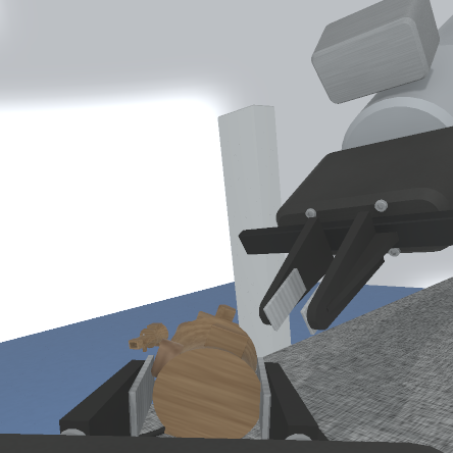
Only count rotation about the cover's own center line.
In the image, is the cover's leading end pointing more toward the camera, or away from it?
Away

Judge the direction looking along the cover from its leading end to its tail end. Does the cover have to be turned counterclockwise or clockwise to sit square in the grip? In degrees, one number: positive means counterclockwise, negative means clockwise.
-19

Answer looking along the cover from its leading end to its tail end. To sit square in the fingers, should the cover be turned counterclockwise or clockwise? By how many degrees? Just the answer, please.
Clockwise, 19°
